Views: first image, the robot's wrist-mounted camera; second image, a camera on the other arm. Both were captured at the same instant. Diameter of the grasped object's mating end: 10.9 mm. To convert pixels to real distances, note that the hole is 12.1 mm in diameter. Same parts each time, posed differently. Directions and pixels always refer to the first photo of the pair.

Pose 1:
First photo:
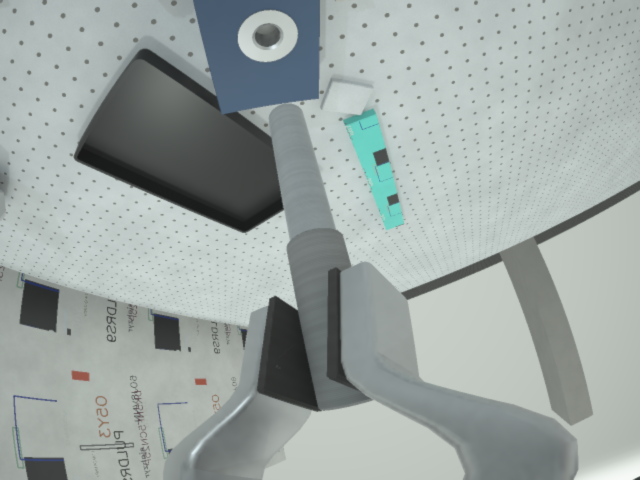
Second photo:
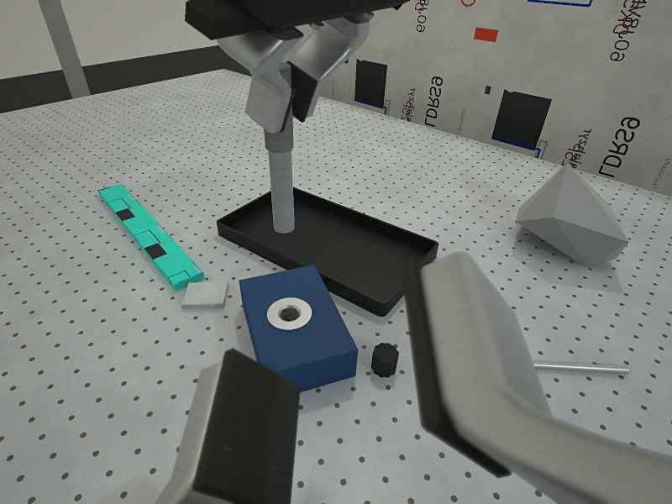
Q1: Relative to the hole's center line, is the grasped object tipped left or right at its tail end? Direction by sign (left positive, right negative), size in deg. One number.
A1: 0

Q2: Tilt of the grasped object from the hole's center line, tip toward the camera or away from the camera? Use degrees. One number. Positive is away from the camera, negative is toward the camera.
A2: 0

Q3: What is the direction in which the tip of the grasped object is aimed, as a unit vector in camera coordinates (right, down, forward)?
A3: [-0.21, -0.87, 0.45]

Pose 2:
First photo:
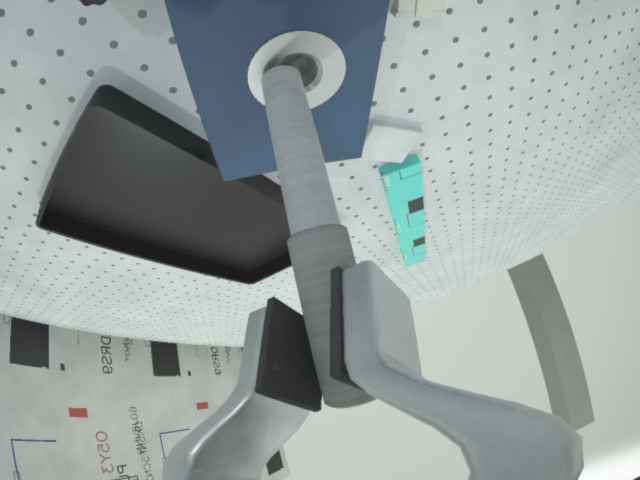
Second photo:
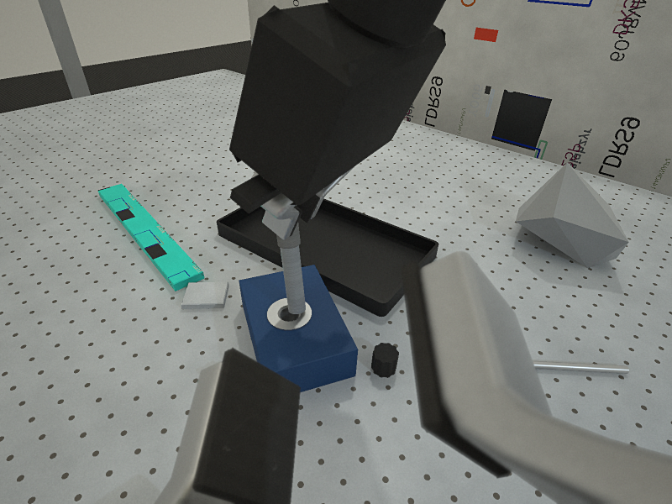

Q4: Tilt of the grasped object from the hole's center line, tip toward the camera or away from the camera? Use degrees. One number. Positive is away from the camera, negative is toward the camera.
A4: -13

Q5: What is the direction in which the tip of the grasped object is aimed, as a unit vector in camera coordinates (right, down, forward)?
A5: [-0.22, -0.95, 0.21]

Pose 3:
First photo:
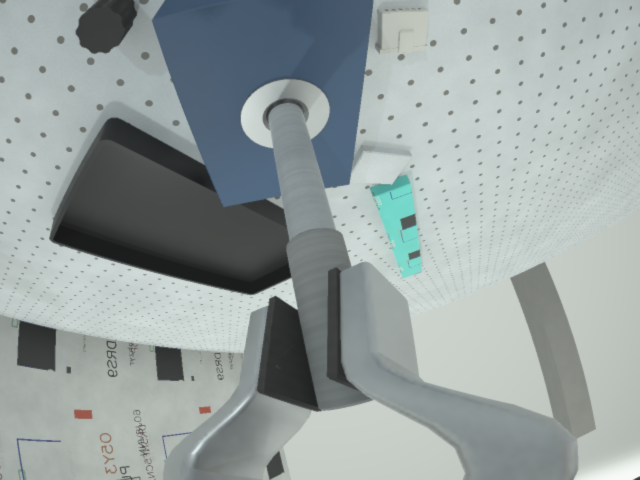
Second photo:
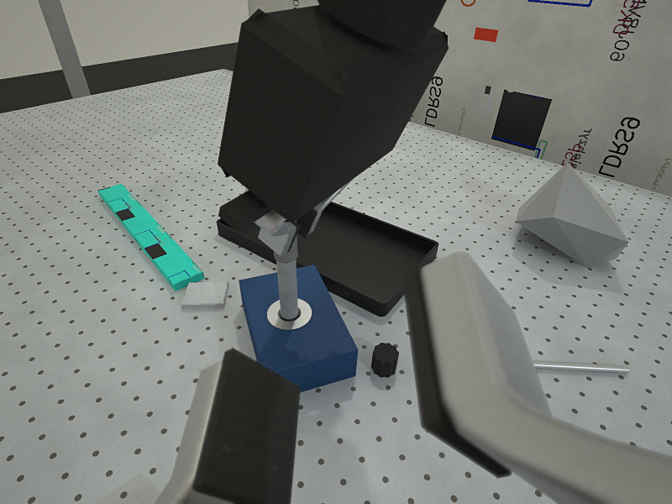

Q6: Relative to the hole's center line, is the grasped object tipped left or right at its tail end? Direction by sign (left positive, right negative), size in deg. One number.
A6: 0

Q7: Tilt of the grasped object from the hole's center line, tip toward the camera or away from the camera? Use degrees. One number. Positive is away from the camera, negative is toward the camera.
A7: 0

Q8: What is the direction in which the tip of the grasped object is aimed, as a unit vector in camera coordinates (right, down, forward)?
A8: [-0.21, -0.87, 0.45]
